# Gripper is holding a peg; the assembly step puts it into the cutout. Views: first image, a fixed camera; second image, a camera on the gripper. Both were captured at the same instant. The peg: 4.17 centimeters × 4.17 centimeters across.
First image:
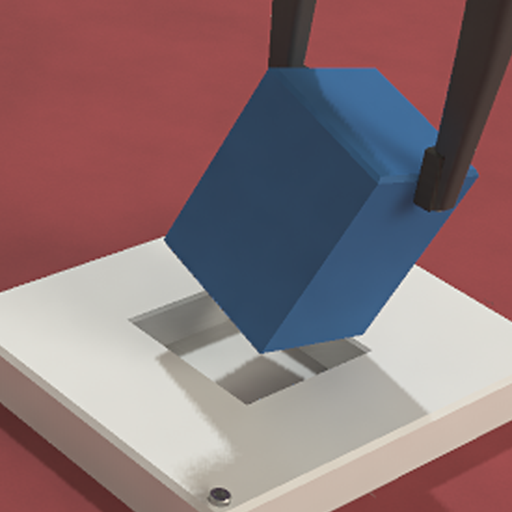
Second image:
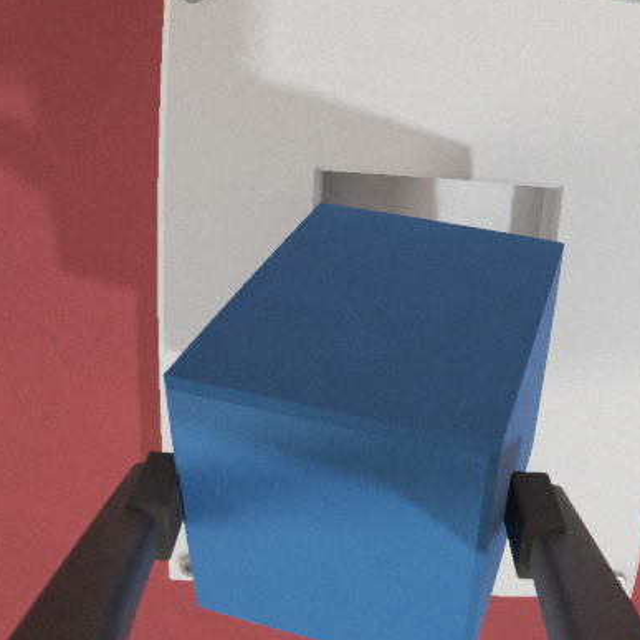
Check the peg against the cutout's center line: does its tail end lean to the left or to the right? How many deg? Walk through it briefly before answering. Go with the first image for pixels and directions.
Leading end at [262, 291]
50 mm back along its center line: [362, 142]
If it were straight, that would be at [291, 116]
The difference has a component of 74.7 px to the right
At about 4.12 px/mm, that's 74.7 / 4.12 = 18.1 mm
Its tail end leans asin(18.1 / 50) = 21° that way, so its leading end points to the left
Final answer: 21° right
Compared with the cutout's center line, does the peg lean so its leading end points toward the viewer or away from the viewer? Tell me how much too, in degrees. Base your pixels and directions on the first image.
1° away
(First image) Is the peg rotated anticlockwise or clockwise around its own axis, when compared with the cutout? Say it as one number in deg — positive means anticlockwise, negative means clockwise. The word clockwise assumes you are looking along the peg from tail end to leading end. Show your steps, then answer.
Across its leading end, its midline runs from [217, 239] to [308, 344]
Matched to the cutout, that would run from [217, 239] to [308, 344]
So it's rolled about 0°
Final answer: 0
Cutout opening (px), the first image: [249, 335]
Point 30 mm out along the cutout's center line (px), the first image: [265, 235]
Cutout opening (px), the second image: [430, 294]
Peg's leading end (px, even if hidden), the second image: [432, 326]
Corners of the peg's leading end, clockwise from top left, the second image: [328, 207], [557, 245], [528, 436], [327, 395]
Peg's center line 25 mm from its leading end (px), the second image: [392, 405]
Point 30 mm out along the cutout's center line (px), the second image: [440, 347]
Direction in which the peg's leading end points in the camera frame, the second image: [0.24, -0.54, 0.80]
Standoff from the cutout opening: 12.9 mm
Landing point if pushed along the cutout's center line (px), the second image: [428, 304]
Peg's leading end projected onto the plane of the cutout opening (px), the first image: [255, 332]
